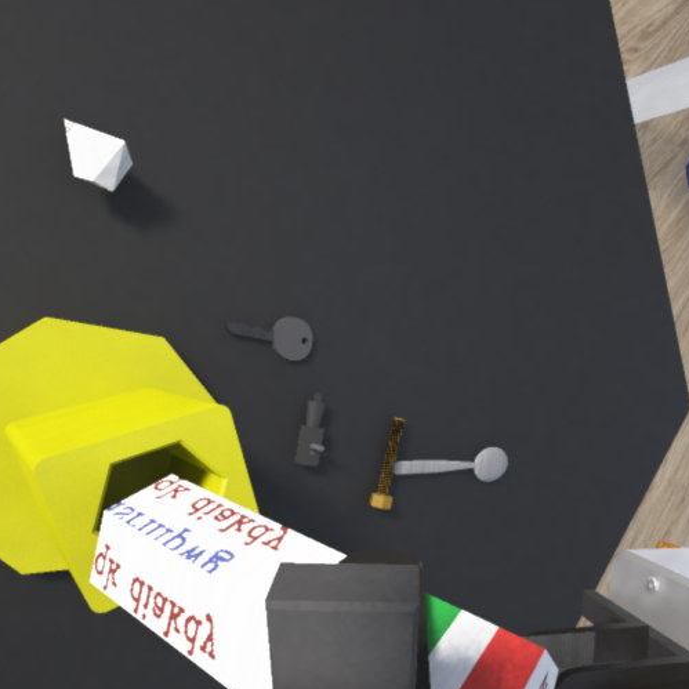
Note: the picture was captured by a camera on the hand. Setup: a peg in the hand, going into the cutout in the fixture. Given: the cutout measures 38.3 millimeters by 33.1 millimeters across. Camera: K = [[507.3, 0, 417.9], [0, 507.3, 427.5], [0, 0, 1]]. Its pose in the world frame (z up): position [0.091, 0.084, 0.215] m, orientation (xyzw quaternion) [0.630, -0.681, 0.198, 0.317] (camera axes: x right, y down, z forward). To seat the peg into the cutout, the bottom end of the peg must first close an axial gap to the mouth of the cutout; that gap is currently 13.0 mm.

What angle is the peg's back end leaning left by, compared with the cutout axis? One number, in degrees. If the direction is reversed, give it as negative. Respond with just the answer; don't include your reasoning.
-13
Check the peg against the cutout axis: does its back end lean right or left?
right
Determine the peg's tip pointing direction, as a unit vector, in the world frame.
[0.13, 0.23, -0.96]
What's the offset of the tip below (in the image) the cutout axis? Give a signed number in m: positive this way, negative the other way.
+0.0059
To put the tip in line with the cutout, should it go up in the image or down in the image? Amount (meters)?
0.0059 m up
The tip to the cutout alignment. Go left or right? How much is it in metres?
0.0062 m right
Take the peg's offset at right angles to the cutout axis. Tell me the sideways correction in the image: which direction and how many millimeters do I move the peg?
Right, 6.2 mm
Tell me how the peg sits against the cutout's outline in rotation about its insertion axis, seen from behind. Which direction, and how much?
Counterclockwise, 4 degrees
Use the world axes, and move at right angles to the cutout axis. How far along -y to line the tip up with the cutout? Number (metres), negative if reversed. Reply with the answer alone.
+0.0063
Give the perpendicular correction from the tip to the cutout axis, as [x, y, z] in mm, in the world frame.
[5.9, -6.3, 0.0]
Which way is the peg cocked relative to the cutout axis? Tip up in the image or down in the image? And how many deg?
7° up
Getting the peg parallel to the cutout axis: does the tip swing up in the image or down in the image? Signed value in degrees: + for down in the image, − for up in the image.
+7
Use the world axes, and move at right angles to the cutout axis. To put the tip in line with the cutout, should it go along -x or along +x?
+x
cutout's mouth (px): (165, 503)
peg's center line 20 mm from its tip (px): (201, 564)
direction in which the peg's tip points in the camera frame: [-0.83, -0.22, 0.52]
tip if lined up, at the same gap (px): (179, 514)
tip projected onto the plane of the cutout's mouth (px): (145, 526)
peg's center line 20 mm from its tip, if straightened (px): (182, 561)
